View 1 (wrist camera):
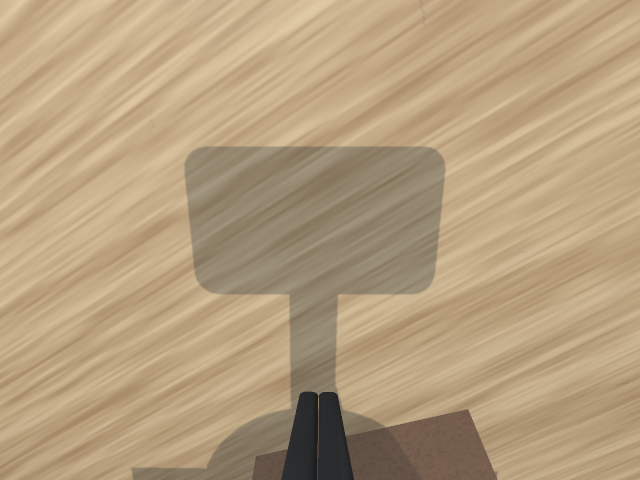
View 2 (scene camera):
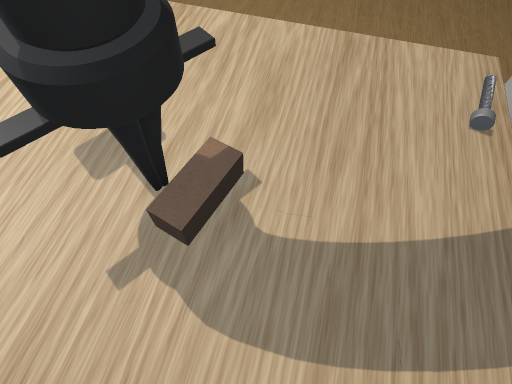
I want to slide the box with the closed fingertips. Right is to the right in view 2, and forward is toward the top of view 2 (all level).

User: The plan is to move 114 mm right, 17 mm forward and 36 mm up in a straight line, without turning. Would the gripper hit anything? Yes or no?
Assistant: Yes
